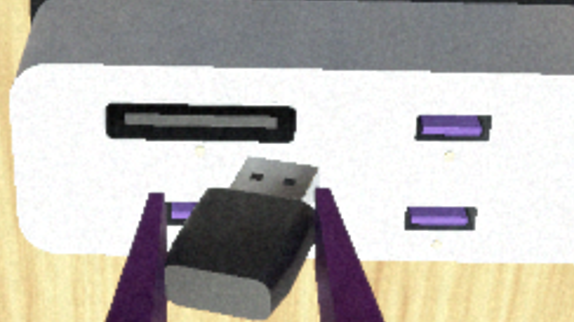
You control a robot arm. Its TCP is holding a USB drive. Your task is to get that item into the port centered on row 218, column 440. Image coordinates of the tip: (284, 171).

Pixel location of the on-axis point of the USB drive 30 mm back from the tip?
(219, 286)

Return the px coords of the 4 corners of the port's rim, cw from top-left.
(405, 205), (478, 206), (474, 231), (402, 230)

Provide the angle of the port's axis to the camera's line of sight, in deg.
32 degrees

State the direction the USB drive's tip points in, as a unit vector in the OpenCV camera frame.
[0.34, -0.62, 0.71]

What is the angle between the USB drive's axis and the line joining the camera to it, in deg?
38 degrees

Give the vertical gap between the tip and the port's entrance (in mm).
12 mm

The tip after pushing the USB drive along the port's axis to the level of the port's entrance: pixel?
(281, 137)

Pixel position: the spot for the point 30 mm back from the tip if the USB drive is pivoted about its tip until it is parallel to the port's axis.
(293, 274)

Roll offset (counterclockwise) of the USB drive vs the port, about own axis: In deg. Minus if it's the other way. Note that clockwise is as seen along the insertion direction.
3

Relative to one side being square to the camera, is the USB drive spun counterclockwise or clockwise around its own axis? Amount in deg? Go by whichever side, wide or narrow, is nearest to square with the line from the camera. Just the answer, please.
counterclockwise, 25 degrees

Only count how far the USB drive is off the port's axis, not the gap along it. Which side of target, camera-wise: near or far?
Near.

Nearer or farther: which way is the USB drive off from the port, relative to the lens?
Nearer

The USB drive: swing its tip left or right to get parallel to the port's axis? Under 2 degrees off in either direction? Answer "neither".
left

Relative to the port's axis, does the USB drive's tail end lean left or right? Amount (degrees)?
left, 21 degrees

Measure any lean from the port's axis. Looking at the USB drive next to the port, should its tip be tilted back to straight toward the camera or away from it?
Its tip should be tilted back away from the camera.

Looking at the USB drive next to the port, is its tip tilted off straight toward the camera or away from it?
Its tip is tilted off toward the camera.
